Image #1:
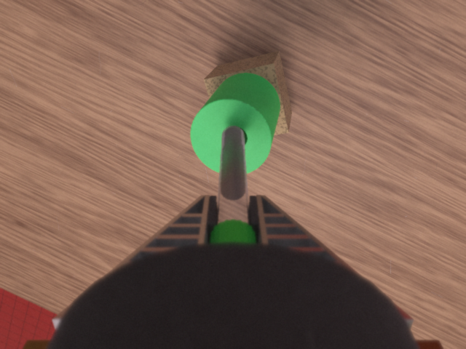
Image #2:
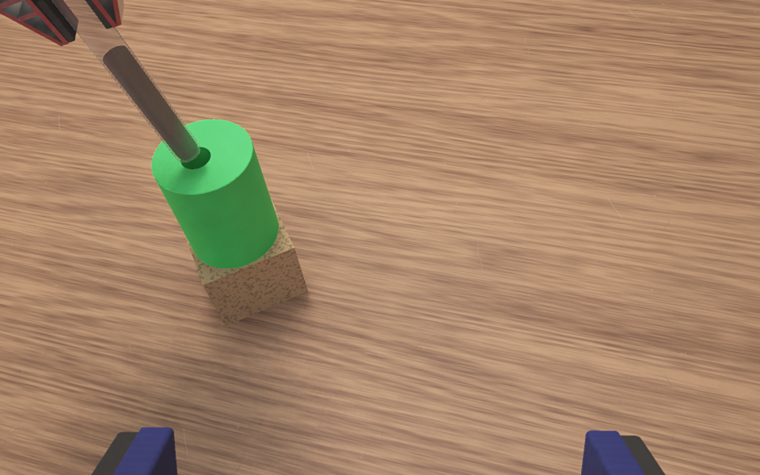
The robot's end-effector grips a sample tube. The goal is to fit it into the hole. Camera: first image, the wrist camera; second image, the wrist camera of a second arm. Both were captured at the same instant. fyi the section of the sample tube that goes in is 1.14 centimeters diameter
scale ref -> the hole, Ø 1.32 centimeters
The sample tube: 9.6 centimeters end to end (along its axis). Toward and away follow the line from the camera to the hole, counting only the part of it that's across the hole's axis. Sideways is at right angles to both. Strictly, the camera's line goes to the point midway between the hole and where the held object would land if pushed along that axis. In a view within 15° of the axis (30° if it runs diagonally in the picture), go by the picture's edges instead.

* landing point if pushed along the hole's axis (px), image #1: [235, 129]
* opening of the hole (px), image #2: [195, 157]
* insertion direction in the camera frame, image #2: [0.08, 0.59, 0.81]
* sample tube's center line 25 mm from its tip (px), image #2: [157, 110]
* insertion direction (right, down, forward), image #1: [0.19, -0.47, 0.86]
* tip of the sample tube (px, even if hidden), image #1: [232, 135]
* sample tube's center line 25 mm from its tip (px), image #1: [232, 157]
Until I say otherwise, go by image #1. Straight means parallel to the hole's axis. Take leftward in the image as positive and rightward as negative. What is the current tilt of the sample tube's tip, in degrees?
10°
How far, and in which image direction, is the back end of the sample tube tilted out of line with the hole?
10° to the right
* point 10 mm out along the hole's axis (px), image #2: [188, 141]
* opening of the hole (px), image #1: [235, 137]
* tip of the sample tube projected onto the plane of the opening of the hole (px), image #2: [194, 166]
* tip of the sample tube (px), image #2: [189, 152]
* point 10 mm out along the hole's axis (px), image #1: [231, 145]
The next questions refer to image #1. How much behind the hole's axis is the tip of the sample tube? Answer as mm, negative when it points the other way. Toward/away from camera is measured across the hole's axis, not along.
-4.5
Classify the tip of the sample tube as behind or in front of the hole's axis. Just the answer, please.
in front
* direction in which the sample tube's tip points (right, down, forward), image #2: [0.26, 0.55, 0.79]
